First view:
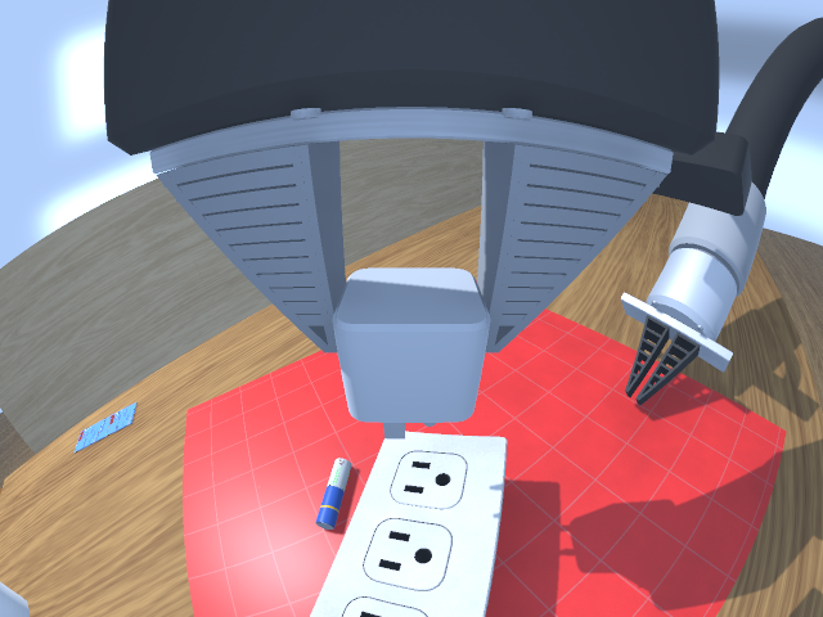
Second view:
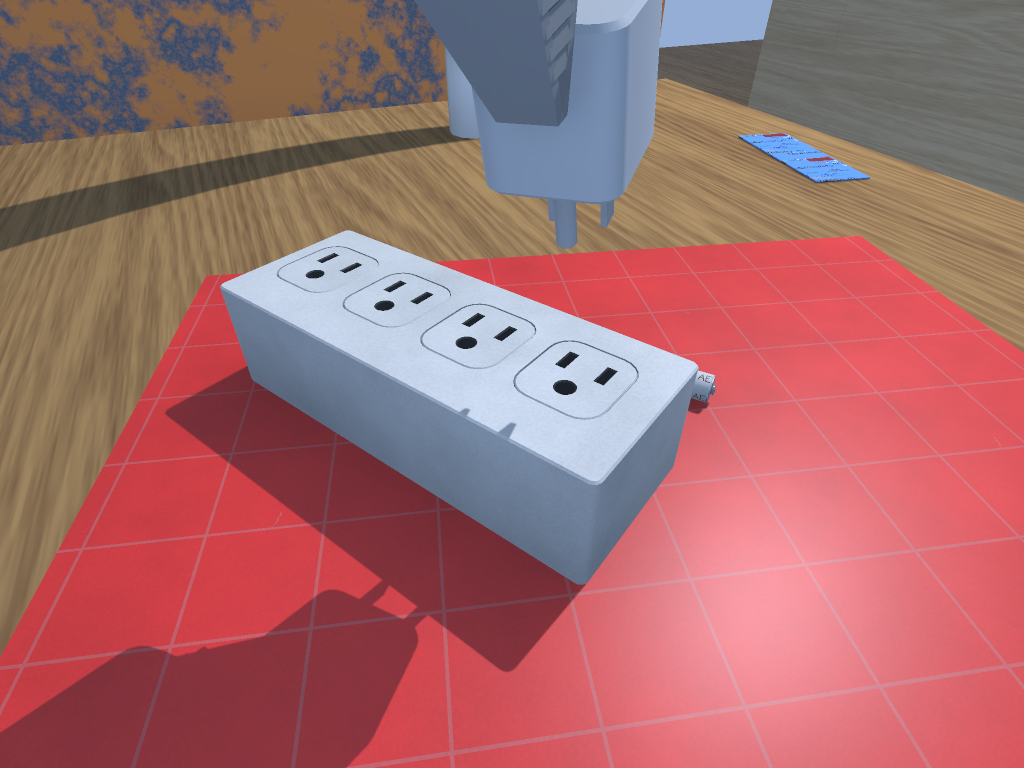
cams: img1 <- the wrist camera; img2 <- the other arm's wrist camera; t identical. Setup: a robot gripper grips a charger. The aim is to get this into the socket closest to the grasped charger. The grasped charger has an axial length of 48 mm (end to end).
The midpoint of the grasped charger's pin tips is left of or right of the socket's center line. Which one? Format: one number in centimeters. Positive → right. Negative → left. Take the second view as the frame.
-0.35

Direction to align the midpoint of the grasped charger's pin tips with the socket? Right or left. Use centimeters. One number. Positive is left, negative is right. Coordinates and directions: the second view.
-0.35

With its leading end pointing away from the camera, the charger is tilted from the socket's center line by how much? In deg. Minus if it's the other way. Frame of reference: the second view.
9

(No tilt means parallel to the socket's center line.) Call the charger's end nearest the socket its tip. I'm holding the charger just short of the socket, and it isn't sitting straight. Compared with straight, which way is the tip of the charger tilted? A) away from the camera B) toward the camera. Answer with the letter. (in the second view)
A

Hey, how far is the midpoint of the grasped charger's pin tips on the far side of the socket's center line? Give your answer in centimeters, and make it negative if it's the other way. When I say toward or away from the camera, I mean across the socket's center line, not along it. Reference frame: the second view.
0.08

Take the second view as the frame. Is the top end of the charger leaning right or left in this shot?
Left.

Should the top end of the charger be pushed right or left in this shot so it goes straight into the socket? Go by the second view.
Right.

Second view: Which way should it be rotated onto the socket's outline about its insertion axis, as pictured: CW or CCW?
CW

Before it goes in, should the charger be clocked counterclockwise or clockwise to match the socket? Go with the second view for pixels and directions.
clockwise
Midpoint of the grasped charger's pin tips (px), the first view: [411, 422]
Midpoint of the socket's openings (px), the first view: [429, 478]
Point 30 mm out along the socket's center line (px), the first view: [417, 436]
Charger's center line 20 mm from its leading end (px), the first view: [411, 378]
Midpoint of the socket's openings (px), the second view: [576, 376]
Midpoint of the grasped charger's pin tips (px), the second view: [574, 229]
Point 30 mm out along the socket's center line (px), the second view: [585, 280]
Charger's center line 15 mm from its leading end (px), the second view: [572, 169]
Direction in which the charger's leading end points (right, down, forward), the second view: [0.11, 0.67, 0.73]
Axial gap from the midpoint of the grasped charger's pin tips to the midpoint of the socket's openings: 4.26 cm
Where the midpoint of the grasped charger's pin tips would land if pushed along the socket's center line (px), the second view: [564, 373]
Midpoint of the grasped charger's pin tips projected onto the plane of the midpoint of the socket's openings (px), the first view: [429, 485]
